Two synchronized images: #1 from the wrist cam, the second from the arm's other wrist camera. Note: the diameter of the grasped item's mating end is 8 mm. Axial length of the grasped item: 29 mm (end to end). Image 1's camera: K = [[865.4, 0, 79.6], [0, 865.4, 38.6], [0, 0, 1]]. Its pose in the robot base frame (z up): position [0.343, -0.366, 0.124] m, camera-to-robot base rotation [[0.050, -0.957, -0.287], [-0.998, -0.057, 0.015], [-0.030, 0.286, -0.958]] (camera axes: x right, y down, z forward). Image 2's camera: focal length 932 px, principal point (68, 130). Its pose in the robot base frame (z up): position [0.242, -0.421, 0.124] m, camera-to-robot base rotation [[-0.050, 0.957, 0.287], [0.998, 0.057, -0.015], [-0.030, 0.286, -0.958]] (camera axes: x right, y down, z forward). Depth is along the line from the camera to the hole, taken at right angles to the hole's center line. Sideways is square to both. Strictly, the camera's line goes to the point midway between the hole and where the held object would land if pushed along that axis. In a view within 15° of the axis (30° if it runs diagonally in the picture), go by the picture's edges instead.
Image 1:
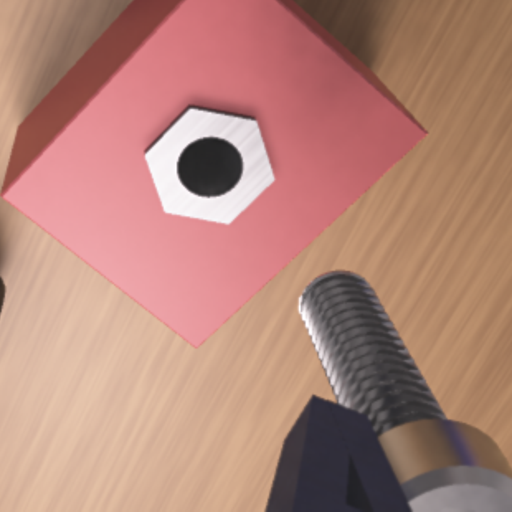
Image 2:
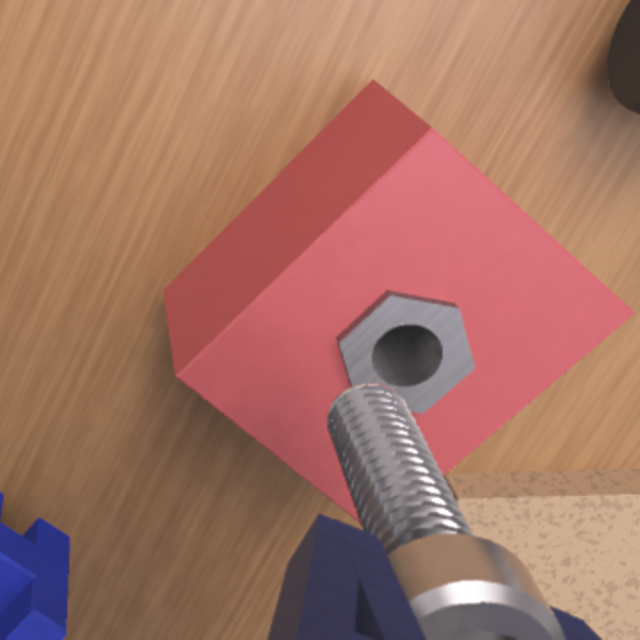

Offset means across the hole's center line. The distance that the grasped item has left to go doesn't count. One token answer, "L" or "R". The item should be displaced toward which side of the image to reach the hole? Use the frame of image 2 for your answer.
R
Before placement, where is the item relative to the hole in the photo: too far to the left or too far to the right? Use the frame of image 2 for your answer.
It's too far to the left.
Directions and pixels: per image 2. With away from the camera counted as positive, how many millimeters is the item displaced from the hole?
-10 mm
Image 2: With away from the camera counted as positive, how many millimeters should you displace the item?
10 mm
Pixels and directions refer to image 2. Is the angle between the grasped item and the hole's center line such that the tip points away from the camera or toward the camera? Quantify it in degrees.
Away, 2°
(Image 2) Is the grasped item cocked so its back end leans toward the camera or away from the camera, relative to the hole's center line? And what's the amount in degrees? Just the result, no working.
Toward, 2°
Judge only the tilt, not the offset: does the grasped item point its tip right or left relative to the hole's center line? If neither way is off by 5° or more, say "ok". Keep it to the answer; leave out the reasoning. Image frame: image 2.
ok
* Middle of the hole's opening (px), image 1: (209, 167)
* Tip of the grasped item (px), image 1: (336, 301)
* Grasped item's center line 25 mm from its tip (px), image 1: (432, 497)
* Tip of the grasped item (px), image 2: (367, 417)
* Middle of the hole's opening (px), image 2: (407, 355)
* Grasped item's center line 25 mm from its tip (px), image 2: (453, 620)
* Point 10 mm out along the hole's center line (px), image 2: (436, 403)
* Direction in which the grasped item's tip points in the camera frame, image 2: [0.07, -0.27, 0.96]
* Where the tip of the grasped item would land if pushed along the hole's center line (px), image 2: (318, 314)
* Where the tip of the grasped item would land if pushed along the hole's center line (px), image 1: (294, 206)
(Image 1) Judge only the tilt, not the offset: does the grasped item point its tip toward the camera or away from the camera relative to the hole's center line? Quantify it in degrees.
Toward, 2°
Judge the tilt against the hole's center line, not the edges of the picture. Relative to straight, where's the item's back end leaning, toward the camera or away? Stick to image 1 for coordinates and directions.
It's leaning away from the camera.
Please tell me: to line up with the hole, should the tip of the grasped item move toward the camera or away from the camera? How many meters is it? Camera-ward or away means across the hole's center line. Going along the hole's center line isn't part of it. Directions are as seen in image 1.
Toward, 0.009 m
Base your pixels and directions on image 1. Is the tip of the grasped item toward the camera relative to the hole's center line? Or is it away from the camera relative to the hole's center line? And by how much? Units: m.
Away, 0.009 m
